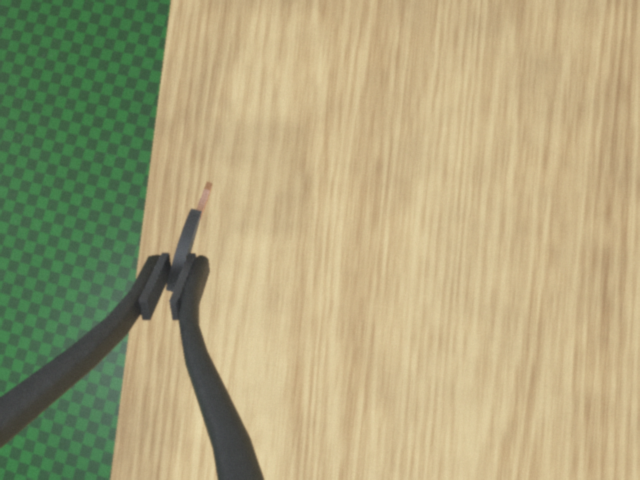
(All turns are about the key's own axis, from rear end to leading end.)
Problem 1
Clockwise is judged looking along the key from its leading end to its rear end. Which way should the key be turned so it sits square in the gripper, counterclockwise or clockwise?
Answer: clockwise

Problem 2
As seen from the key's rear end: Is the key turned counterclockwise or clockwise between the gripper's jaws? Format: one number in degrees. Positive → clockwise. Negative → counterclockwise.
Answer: 19

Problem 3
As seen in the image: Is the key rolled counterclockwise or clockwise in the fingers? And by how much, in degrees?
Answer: clockwise, 19 degrees

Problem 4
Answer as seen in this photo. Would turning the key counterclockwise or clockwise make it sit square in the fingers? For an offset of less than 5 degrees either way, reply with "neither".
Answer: counterclockwise
